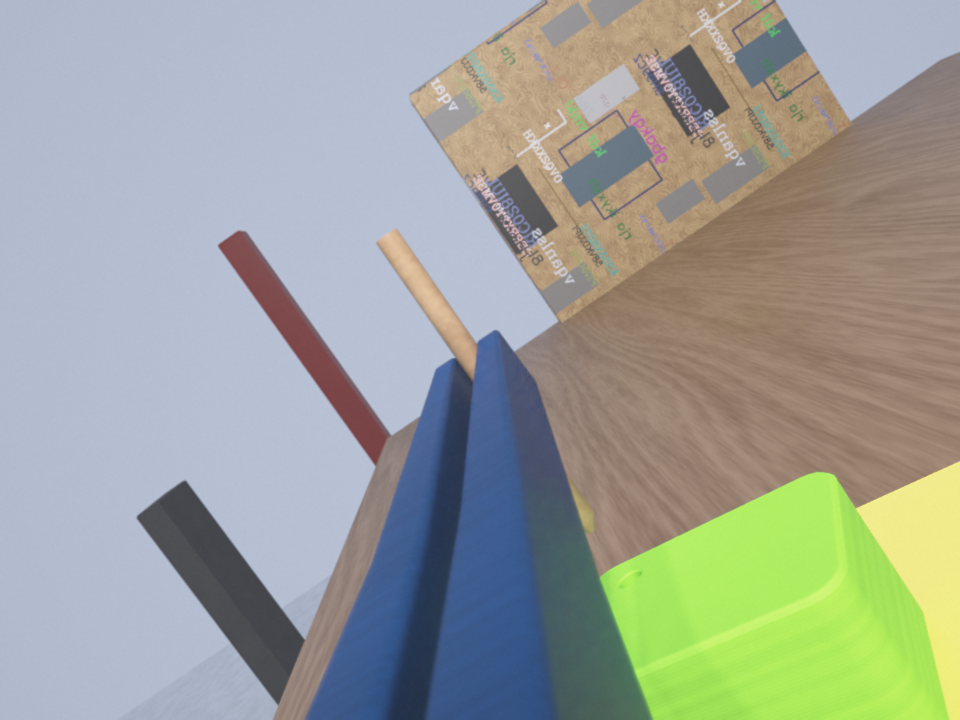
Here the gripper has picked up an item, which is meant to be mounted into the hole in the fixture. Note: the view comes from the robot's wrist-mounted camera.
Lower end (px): (591, 531)
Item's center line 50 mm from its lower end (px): (411, 272)
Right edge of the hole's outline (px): (640, 571)
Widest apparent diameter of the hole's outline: 27 px
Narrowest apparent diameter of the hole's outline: 10 px
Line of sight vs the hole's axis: 69°
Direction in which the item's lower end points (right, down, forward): [0.57, 0.82, 0.06]
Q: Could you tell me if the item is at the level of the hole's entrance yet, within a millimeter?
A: No
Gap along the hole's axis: 10.0 mm
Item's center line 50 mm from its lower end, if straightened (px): (411, 272)
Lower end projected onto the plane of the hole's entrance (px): (625, 580)
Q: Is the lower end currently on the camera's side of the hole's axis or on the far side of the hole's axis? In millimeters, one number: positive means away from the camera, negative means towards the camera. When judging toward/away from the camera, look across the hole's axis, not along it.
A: +0.1
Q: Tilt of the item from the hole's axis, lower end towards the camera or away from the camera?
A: Towards
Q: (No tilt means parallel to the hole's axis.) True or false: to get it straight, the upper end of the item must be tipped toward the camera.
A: True
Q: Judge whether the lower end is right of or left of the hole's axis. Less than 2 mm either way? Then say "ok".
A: ok
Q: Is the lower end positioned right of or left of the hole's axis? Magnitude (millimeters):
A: Left, 0.7 mm
